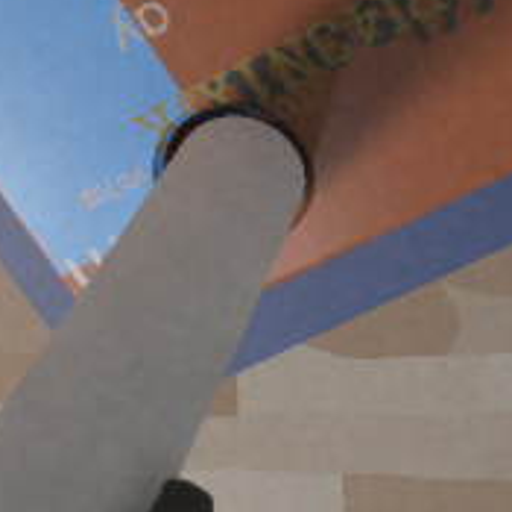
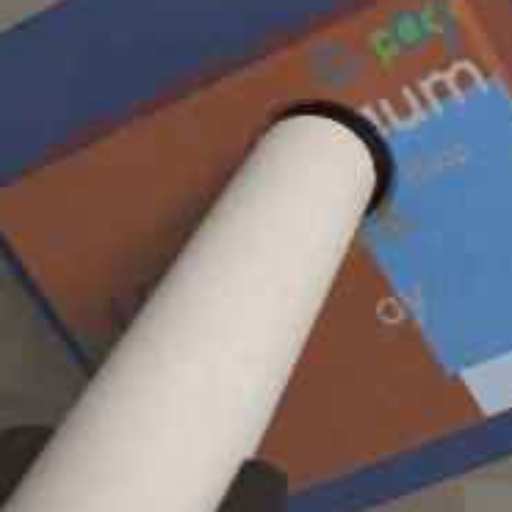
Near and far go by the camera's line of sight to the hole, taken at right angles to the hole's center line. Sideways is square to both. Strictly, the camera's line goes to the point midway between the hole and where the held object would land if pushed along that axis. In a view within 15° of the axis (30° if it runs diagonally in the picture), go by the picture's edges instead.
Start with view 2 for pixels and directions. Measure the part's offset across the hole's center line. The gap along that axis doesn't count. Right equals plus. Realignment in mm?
0.6 mm
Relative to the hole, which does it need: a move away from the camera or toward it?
toward
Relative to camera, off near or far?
Far
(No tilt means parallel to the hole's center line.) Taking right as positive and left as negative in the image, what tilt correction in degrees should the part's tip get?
3°
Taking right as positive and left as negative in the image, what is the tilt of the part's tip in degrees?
-3°
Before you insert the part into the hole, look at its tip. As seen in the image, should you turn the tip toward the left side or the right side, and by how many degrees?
The right side, 3 degrees
